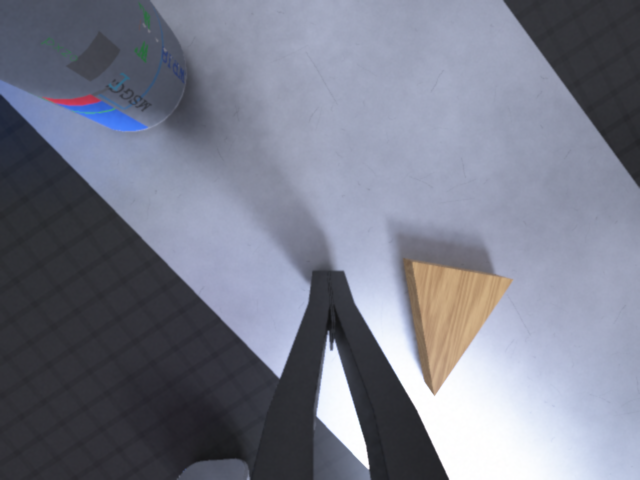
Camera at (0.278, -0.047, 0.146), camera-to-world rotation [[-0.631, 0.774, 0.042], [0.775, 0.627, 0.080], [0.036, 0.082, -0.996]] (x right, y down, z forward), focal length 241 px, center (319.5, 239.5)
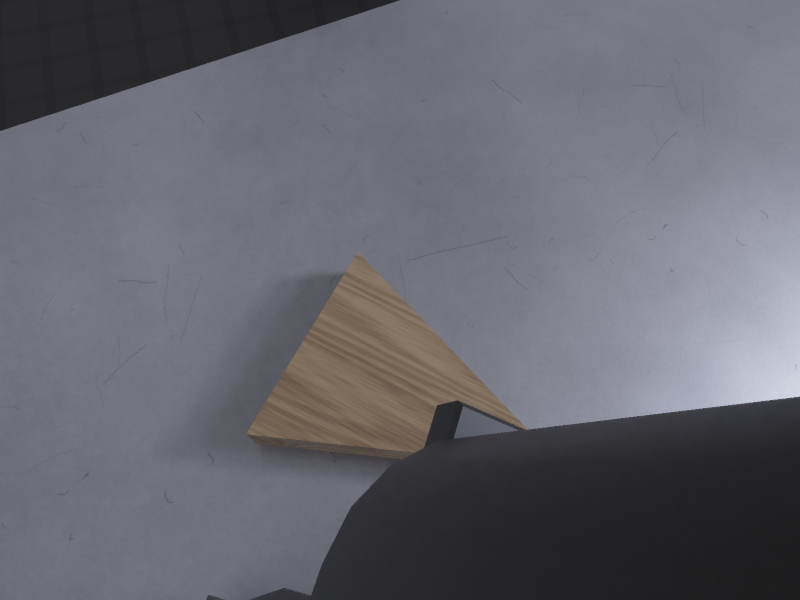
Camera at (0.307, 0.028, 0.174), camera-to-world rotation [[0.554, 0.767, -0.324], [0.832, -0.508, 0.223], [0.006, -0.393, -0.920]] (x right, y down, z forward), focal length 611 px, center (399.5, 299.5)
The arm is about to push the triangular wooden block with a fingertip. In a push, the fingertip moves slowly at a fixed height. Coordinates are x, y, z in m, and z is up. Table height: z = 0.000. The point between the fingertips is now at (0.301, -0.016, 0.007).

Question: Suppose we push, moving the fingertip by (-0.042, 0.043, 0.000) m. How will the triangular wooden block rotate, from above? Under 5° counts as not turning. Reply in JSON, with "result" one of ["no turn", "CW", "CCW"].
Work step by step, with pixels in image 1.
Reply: The push goes from (327, 283) to (428, 272).
In image 1, it goes mostly right.
The center of mass is at (446, 309).
The push's line passes above the center of mass.
Pushing right, above the center of mass, turns it clockwise.
Answer: {"result": "CW"}

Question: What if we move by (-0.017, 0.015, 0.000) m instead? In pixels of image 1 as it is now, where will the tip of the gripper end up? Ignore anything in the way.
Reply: (365, 276)

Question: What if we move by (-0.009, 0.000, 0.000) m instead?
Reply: (337, 271)
